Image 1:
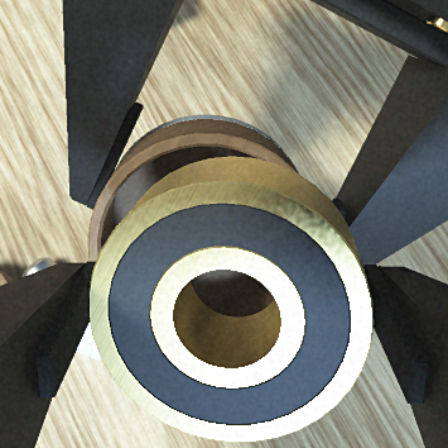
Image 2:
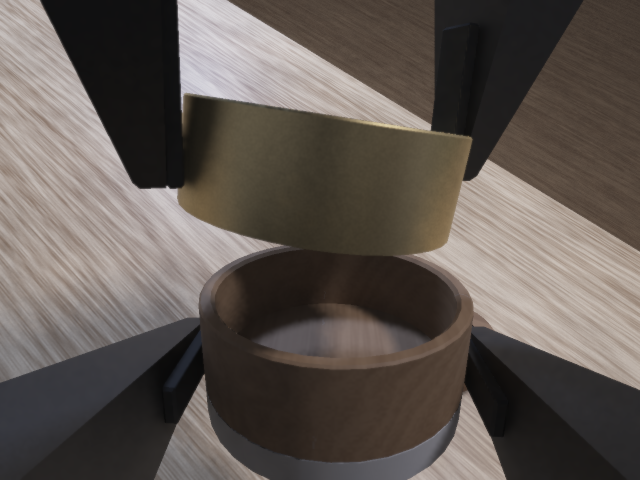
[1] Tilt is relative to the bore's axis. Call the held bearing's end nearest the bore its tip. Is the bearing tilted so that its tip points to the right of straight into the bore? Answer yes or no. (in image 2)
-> no
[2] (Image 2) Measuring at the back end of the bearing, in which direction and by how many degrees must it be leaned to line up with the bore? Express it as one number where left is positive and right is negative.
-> +8°
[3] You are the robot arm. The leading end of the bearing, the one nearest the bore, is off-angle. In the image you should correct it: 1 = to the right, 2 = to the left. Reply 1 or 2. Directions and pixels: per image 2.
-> 1
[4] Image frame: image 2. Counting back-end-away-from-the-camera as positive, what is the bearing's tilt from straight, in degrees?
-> 3 degrees
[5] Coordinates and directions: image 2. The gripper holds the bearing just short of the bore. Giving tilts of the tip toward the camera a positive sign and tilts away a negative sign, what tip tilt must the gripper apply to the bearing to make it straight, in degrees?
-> -3°
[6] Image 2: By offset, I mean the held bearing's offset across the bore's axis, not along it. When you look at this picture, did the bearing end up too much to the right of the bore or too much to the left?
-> left
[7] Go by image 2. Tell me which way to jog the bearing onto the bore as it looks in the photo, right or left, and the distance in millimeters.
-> Right, 3.9 millimeters
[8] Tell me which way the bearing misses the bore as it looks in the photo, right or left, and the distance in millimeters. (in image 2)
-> Left, 3.9 millimeters
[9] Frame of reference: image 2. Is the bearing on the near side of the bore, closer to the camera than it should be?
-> Yes
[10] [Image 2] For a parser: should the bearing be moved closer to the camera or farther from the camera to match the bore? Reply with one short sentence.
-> It should be moved farther from the camera.
